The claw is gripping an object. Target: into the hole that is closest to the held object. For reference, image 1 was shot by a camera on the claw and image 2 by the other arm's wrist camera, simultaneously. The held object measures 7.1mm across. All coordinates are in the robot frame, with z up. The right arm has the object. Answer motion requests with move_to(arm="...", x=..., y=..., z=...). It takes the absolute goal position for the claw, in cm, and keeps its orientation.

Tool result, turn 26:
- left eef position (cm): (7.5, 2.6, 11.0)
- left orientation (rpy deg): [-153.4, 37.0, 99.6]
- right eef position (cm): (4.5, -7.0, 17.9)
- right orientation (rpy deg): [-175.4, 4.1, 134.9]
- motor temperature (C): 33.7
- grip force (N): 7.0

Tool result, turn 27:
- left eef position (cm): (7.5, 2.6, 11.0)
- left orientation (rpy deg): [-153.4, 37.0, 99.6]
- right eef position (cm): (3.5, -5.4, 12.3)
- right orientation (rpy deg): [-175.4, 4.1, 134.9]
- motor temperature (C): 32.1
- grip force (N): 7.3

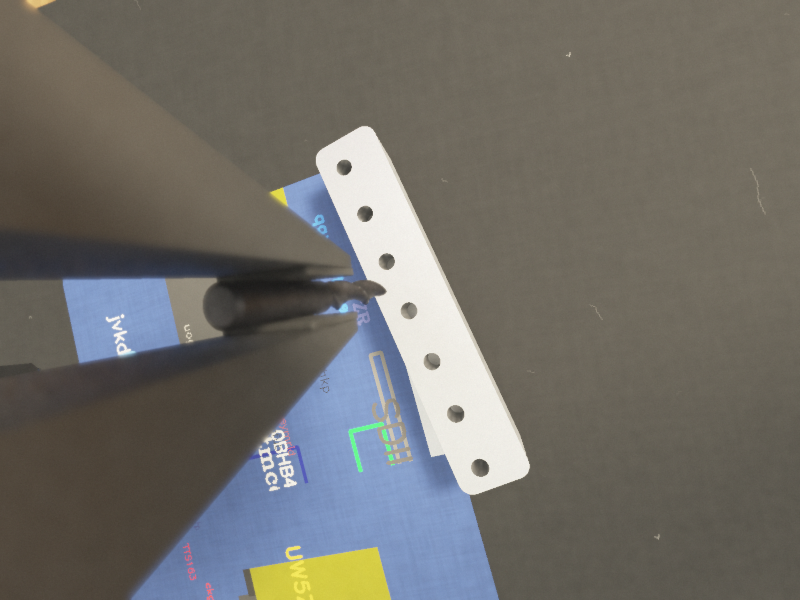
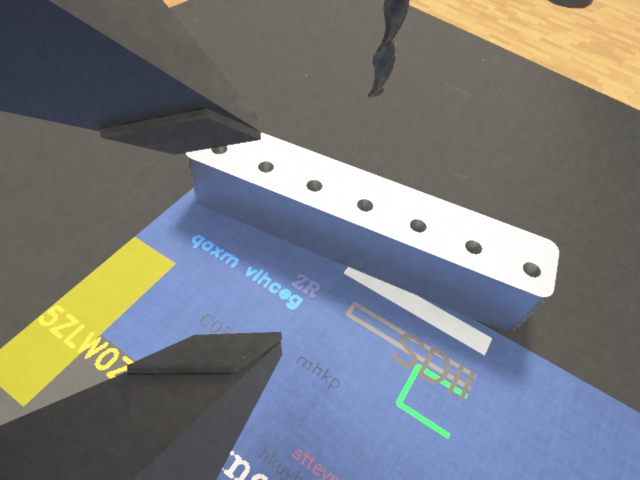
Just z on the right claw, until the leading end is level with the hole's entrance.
move_to(arm="right", x=3.5, y=-5.4, z=7.0)

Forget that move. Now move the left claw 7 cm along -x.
move_to(arm="left", x=0.5, y=2.6, z=11.0)

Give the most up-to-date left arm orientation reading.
[-153.4, 37.0, 99.6]
